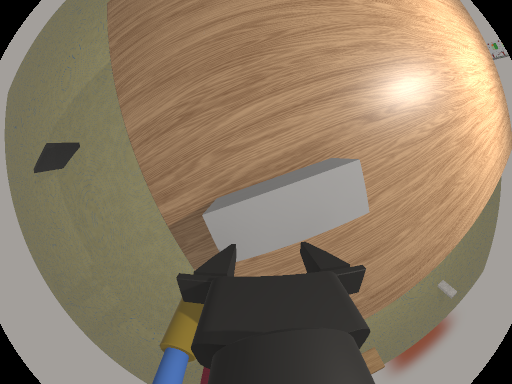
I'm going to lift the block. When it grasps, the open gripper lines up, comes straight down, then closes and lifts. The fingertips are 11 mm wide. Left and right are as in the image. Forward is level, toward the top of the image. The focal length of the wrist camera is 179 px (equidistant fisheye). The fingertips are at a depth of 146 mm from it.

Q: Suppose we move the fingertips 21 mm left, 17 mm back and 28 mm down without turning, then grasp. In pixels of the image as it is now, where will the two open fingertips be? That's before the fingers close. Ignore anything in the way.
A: (219, 249) and (272, 249)

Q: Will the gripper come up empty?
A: Yes

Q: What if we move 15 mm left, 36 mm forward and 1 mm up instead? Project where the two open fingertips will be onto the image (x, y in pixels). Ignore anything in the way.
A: (215, 209) and (285, 207)

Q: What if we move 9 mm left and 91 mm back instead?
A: (232, 317) and (282, 316)
